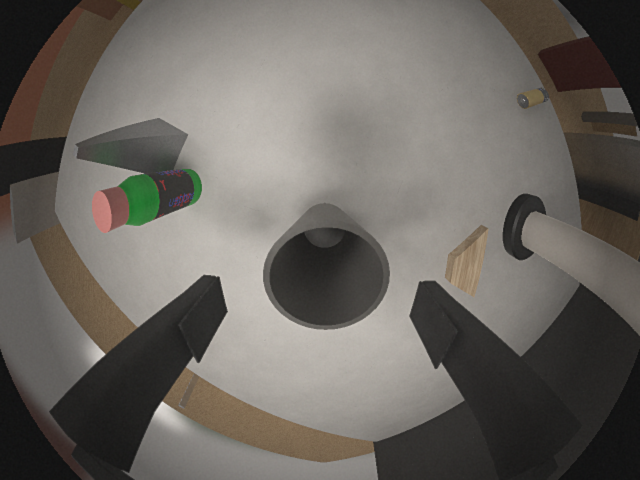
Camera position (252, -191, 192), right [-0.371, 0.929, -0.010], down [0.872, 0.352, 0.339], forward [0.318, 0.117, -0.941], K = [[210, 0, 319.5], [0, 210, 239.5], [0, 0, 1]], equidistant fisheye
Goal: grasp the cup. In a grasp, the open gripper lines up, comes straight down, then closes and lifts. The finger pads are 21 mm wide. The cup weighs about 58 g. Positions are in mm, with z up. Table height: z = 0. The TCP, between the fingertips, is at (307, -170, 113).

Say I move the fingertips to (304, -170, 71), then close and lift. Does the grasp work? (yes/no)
yes
